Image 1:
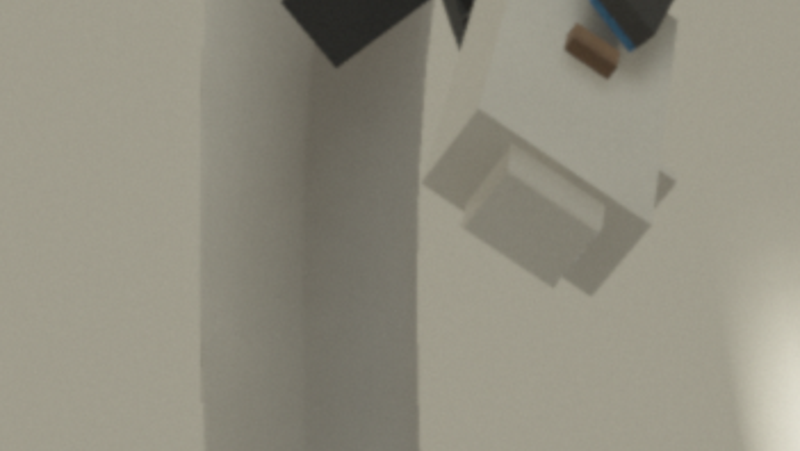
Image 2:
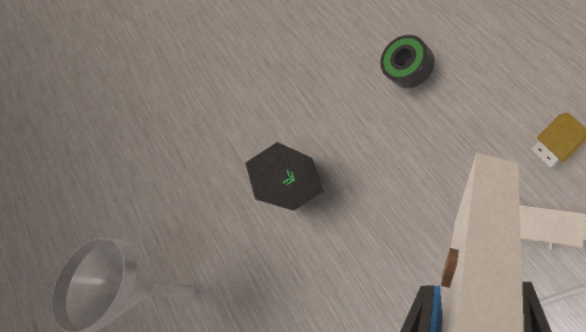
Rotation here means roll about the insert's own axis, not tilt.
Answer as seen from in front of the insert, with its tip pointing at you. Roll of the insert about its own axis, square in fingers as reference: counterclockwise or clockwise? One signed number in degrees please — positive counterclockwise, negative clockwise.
17.3
